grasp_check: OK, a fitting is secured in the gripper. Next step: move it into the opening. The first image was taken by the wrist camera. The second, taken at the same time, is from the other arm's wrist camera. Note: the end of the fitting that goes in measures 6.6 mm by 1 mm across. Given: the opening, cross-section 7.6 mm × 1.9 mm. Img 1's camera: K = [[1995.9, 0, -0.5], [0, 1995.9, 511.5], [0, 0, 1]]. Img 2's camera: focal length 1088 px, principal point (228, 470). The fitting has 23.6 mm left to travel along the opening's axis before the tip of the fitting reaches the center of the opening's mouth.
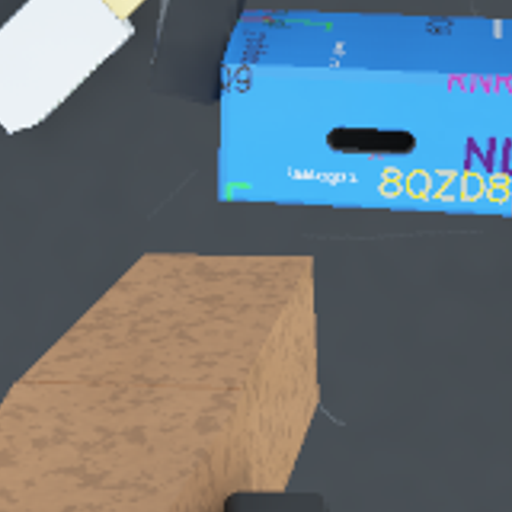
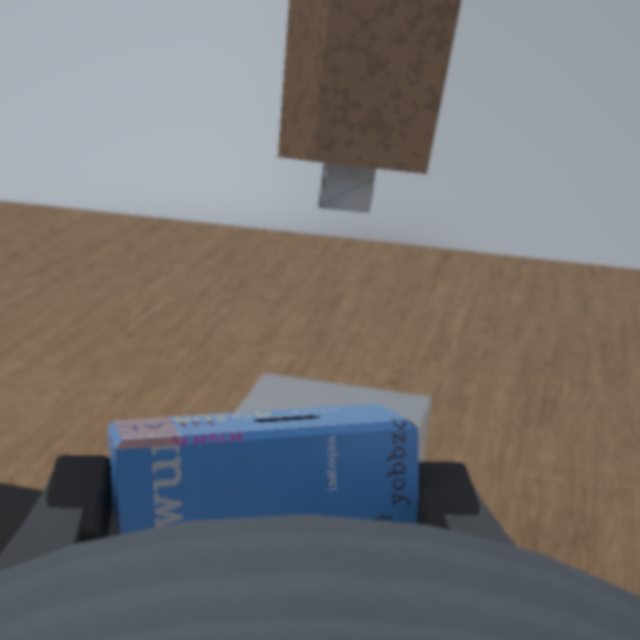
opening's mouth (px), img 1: (370, 141)
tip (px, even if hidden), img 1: (245, 304)
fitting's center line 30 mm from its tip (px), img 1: (149, 456)
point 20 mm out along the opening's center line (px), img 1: (358, 233)
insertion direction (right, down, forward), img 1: [0.21, -0.53, 0.82]
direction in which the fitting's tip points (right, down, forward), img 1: [0.33, -0.45, 0.83]
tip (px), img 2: (344, 210)
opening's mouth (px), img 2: (286, 418)
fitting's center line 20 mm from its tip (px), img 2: (368, 30)
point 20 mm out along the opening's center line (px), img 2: (282, 245)
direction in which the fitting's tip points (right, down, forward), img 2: [-0.11, 0.95, 0.28]
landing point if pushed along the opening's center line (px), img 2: (346, 406)
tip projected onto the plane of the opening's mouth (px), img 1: (272, 192)

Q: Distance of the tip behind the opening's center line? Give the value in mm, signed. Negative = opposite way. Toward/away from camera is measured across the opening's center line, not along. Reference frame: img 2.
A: +8

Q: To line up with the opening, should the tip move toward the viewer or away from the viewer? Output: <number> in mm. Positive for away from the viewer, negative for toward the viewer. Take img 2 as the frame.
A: -8

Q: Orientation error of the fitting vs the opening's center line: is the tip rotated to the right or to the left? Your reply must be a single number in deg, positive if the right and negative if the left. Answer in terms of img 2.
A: -8

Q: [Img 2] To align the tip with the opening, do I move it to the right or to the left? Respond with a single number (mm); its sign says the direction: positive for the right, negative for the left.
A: -7

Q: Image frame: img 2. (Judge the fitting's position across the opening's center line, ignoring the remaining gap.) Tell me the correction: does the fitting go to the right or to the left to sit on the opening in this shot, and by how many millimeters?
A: To the left, 7 millimeters

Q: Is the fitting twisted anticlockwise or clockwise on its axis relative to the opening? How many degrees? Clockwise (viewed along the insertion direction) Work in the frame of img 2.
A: anticlockwise, 6°

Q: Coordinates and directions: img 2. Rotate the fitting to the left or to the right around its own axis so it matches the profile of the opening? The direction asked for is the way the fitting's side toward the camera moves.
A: left

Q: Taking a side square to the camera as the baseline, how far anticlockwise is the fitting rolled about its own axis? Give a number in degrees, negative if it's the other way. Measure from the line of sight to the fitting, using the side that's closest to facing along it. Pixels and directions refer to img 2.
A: +22

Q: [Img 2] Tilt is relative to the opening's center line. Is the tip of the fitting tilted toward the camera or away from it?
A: away

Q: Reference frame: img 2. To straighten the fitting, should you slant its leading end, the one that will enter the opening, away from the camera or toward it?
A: toward

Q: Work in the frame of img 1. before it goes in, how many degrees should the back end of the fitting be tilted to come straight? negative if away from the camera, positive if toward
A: -4°

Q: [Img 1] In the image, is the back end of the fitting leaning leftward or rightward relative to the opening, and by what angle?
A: Leftward, 8°

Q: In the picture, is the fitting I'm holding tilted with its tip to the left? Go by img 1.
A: No

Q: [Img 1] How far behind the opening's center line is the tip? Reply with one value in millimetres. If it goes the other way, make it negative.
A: +7

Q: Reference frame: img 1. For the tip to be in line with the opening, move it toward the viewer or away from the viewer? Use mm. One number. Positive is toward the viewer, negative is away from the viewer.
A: +7
